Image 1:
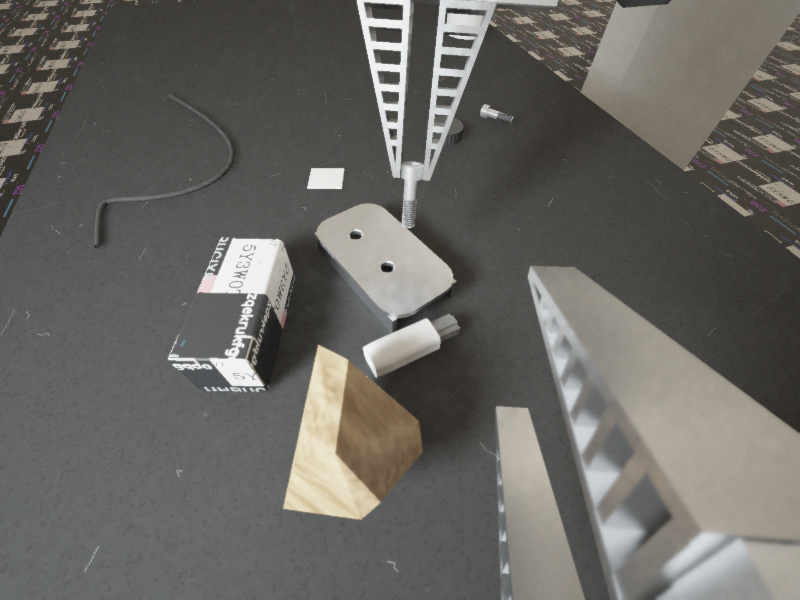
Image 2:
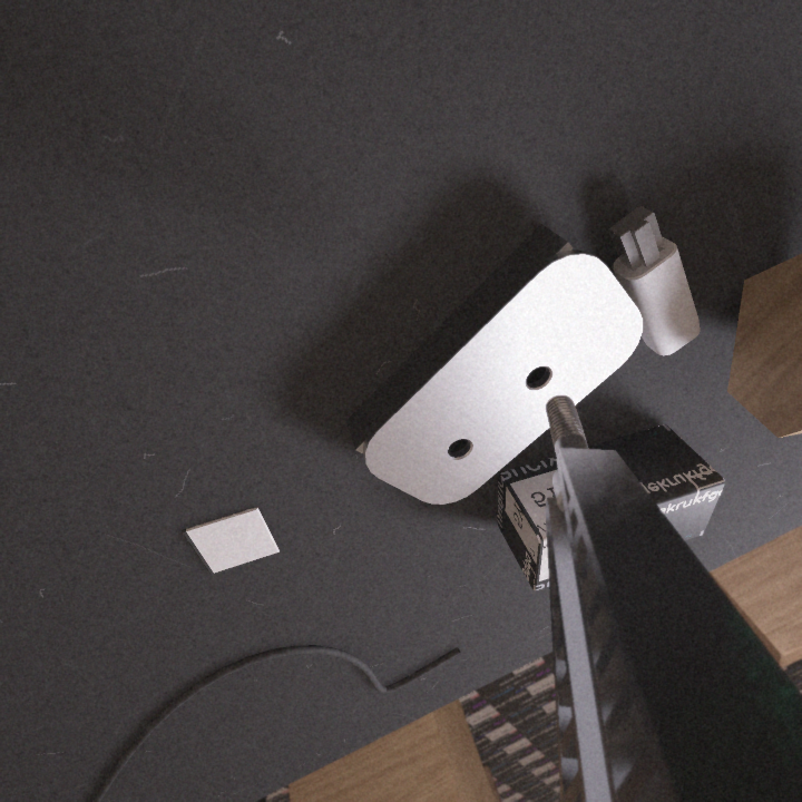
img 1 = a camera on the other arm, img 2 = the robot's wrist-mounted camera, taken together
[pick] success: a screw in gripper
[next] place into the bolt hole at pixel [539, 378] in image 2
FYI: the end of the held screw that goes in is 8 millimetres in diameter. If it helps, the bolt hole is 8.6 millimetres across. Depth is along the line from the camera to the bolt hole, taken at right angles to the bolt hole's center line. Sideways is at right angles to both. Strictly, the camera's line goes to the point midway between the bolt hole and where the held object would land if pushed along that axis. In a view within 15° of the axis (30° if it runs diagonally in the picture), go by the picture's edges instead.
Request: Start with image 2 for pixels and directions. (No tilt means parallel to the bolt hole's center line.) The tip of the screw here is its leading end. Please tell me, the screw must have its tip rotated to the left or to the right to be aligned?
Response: To the left.
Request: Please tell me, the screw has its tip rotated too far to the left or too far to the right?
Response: Too far to the right.
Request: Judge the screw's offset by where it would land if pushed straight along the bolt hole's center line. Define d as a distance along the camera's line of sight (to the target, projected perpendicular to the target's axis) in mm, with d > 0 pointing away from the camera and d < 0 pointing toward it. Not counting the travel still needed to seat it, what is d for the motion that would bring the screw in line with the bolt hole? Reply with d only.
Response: 15.0
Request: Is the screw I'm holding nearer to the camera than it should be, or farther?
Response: It's nearer than it should be.
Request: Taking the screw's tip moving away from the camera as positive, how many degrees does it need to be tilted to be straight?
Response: -13.4°
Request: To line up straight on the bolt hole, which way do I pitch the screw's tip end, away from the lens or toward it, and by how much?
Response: Toward the lens, 13.4°
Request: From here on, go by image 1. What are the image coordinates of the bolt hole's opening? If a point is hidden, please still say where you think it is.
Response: (387,266)
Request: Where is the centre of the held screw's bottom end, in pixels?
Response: (408,225)
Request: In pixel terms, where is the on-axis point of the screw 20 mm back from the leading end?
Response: (410,191)
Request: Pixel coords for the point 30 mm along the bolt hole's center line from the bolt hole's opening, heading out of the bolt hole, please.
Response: (386,231)
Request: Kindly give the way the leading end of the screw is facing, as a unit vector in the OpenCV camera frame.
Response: [-0.06, 0.83, 0.55]
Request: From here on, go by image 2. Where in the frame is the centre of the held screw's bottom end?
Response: (559,405)
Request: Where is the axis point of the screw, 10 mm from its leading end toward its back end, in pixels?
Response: (566,429)
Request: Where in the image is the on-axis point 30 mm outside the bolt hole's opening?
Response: (589,436)
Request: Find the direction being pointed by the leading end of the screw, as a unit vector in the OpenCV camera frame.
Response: [0.08, -0.61, 0.79]
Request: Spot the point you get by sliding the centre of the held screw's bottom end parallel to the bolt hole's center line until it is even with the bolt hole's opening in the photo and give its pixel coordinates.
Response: (515,354)
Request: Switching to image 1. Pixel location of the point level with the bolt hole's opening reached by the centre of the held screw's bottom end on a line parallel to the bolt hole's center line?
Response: (406,256)
